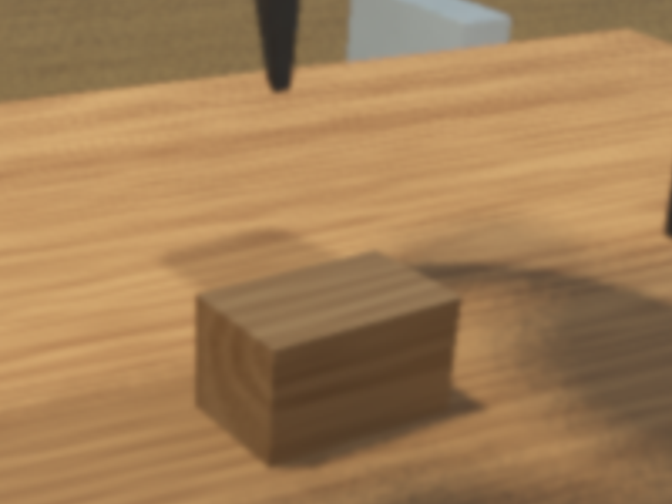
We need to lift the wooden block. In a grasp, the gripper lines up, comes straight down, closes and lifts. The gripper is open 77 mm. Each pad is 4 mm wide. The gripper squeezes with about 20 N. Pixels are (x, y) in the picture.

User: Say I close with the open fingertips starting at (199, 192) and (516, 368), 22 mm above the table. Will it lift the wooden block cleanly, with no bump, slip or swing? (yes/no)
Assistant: no
